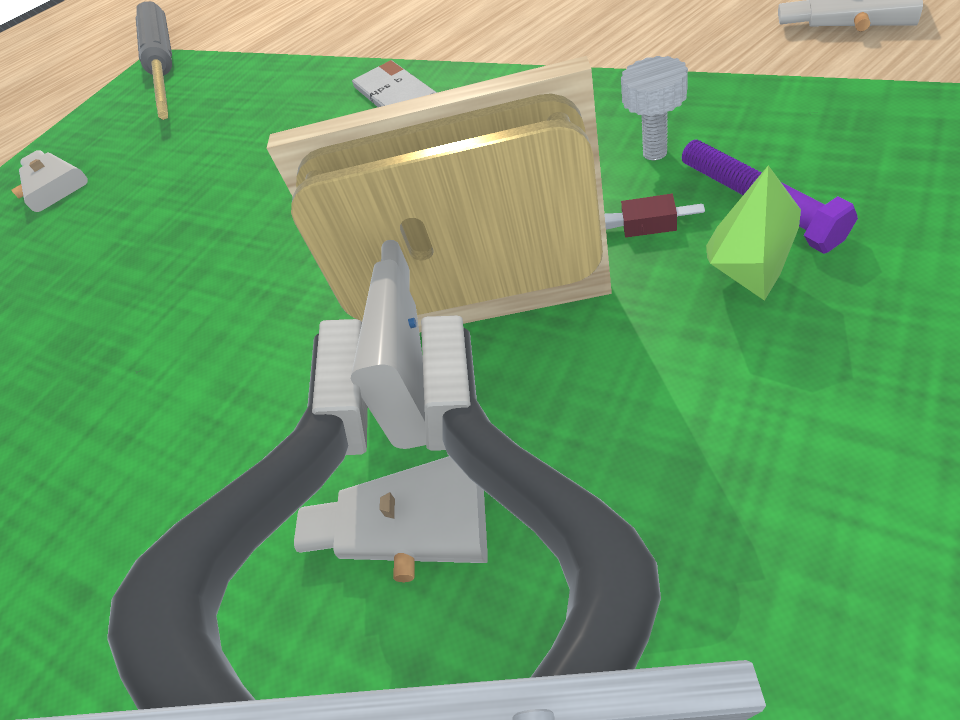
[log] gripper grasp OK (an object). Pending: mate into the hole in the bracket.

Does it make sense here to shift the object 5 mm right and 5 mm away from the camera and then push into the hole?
No. That move goes the wrong way. Shift the object 5 mm right and 5 mm towards the camera. Then push it straight in.
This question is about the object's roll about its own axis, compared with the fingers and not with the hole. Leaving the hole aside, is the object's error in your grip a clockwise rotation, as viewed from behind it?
No
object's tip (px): [395, 257]
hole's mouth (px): [417, 239]
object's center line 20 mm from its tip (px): [395, 320]
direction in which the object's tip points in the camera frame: [-0.08, -0.75, 0.65]
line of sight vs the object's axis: 40 degrees
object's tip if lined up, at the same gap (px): [417, 240]
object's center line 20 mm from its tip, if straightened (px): [394, 321]
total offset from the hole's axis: 7 mm
